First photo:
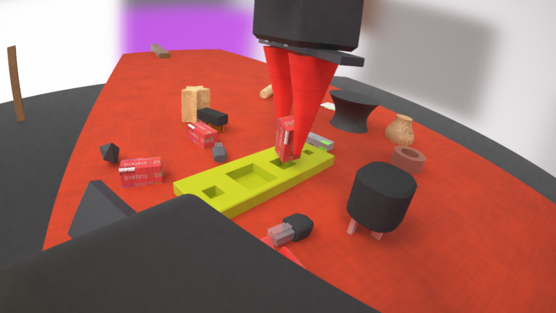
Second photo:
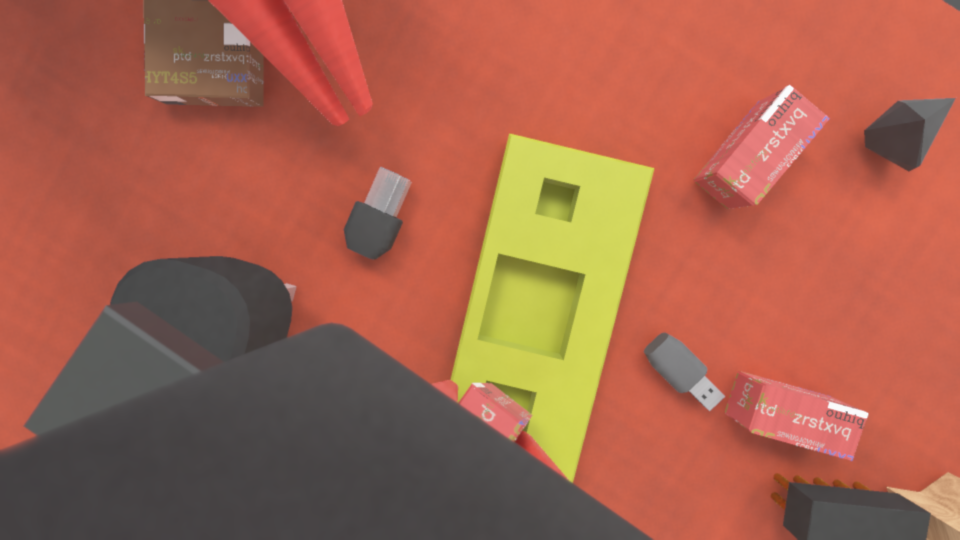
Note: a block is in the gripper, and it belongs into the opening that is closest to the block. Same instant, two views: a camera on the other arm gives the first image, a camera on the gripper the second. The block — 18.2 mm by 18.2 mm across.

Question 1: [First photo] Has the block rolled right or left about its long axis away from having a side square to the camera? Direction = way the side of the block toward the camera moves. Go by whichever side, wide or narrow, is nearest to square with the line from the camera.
Right
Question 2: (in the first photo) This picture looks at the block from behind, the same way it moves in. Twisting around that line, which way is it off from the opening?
Clockwise.
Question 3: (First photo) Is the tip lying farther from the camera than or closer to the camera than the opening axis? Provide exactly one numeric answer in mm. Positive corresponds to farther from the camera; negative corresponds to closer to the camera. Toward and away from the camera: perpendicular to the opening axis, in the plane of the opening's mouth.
-2.0
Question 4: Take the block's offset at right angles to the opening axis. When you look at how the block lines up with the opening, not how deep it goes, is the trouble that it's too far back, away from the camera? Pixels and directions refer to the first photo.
No
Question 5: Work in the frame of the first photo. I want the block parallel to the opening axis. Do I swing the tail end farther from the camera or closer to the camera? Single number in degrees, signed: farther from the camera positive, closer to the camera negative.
20
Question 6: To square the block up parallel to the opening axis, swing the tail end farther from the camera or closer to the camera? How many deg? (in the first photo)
Farther, 20°
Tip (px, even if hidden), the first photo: (287, 154)
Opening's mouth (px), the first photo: (283, 162)
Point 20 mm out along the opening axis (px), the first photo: (285, 144)
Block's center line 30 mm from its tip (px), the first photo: (290, 130)
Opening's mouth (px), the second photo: (505, 411)
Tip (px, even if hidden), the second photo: (497, 420)
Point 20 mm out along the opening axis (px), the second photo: (507, 433)
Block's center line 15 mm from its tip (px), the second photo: (490, 423)
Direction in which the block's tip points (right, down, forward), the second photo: [0.16, 0.24, 0.96]
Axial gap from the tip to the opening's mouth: 10.4 mm
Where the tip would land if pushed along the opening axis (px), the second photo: (496, 409)
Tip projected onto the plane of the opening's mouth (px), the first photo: (285, 164)
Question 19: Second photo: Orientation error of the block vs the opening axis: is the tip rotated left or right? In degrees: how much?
Right, 7°
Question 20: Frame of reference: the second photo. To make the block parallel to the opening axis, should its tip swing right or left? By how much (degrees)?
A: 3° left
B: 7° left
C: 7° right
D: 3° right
B
